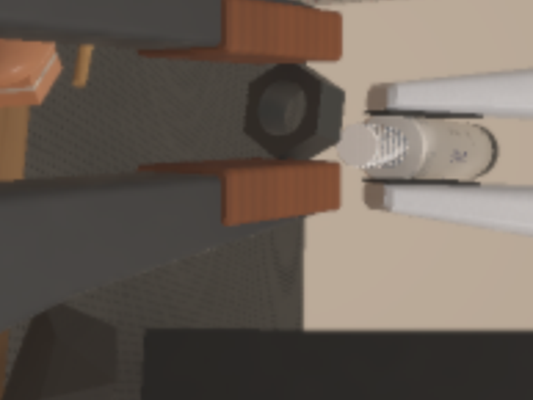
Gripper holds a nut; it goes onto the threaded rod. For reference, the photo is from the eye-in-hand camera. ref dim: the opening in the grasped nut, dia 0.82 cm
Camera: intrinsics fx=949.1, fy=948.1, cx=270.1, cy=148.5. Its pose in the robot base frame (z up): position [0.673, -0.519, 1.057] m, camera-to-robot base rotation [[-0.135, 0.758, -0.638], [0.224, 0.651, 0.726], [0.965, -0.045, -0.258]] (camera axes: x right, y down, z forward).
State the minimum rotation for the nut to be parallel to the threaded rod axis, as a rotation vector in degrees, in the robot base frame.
[-9, -9, 9]
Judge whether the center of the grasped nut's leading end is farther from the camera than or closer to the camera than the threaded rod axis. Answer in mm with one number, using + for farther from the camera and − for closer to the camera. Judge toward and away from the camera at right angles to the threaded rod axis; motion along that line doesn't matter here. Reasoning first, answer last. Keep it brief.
Leading end at (307, 116), threaded rod at (356, 145)
Gap along the axis ≈ 24.3 mm
Pushed straight on, it lands at (355, 122)
Its miss has a component of 2.8 px farther from the camera
Scale that way ≈ 5.54 px/mm
Offset = 2.8 / 5.54 = 0.5 mm
=> 0.5
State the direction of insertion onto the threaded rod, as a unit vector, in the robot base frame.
[-0.63, 0.76, 0.13]
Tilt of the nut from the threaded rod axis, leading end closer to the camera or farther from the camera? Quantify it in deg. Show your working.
Leading end at (307, 116)
10 mm back along its center line: (269, 103)
If it were straight, that would be at (282, 113)
The difference has a component of 15.1 px farther from the camera
At about 6.6 px/mm, that's 15.1 / 6.6 = 2.3 mm
Its rear end leans asin(2.3 / 10) = 13° that way, so its leading end points closer to the camera
=> closer, 13°
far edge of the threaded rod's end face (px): (335, 143)
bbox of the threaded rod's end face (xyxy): [335, 123, 378, 167]
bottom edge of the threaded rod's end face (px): (354, 167)
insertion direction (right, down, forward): [0.38, 0.01, 0.92]
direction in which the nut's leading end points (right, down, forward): [0.57, 0.16, 0.81]
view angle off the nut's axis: 35°
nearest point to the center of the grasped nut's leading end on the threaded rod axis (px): (308, 143)
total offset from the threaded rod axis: 4.0 mm
